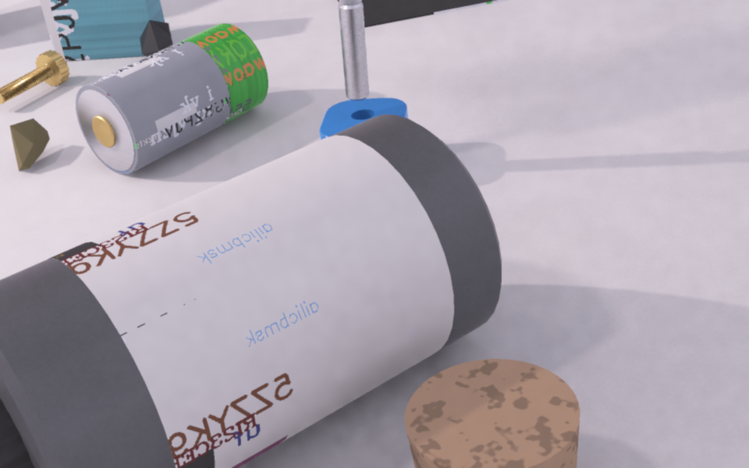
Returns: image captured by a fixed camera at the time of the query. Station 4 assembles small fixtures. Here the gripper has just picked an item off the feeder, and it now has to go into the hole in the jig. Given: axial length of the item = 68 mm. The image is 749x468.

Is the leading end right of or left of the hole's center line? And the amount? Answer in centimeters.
0.08 cm left
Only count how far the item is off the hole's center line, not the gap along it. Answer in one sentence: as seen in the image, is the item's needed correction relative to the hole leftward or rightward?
Its needed correction is rightward.
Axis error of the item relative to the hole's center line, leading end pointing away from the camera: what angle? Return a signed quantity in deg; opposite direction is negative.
1
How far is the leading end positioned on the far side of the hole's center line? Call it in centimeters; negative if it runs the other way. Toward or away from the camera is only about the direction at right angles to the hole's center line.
-0.45
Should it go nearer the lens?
No
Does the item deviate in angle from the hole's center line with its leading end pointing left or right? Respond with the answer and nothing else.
left
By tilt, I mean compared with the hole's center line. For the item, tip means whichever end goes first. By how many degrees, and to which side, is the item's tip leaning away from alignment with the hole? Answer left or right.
3 degrees, left
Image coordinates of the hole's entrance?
(362, 114)
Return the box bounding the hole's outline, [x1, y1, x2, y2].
[351, 109, 374, 119]
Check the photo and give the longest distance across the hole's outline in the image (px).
24
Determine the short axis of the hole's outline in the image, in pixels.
10
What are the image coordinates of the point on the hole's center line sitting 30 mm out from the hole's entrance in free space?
(350, 25)
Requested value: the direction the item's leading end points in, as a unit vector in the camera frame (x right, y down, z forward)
[0.07, 0.85, 0.53]
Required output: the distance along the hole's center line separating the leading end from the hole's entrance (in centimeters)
0.83
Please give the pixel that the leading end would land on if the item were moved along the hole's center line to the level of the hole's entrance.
(361, 120)
